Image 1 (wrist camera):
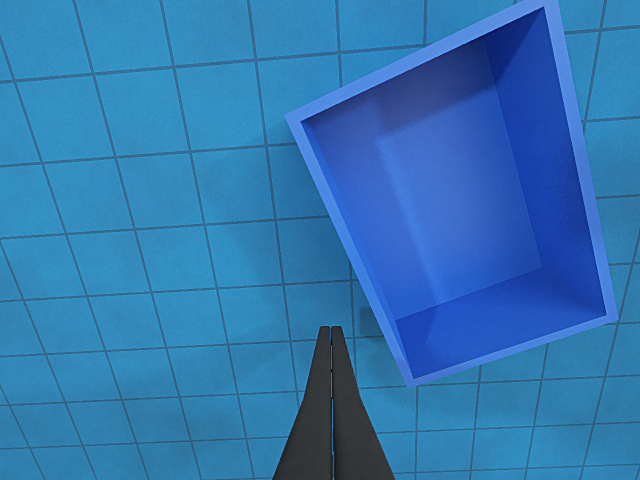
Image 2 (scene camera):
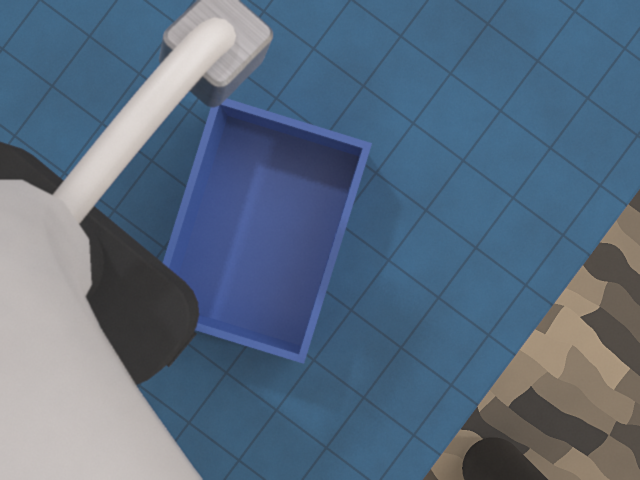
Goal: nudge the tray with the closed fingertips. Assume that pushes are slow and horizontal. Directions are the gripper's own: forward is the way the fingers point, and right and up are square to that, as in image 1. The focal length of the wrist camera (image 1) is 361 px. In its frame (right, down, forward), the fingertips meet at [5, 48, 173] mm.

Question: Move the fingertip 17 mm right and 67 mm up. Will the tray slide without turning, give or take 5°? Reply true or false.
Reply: false

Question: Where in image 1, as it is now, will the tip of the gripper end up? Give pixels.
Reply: [368, 202]

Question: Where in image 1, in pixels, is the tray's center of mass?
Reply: [442, 205]

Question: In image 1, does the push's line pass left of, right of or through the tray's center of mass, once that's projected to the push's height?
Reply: Left of it

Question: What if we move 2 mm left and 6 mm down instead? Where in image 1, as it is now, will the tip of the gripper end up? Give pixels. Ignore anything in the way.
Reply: [327, 350]

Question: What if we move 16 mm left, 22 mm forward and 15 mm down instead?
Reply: [301, 338]
